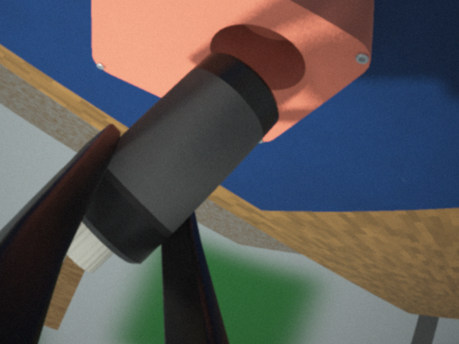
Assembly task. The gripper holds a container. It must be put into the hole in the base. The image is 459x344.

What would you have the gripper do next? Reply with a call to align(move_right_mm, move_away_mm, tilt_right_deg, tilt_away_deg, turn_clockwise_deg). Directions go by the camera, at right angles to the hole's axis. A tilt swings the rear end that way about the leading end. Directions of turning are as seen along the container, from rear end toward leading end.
align(1.2, 0.8, 23, -7, 0)

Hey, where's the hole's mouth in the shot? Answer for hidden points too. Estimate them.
(256, 60)

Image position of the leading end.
(244, 87)

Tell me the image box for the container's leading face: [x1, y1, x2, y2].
[212, 53, 277, 118]

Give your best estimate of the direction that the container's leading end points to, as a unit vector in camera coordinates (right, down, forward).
[0.70, -0.68, 0.20]

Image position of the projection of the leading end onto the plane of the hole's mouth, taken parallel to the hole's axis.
(254, 58)

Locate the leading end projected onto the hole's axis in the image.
(246, 89)

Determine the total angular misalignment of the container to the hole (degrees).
23.4°
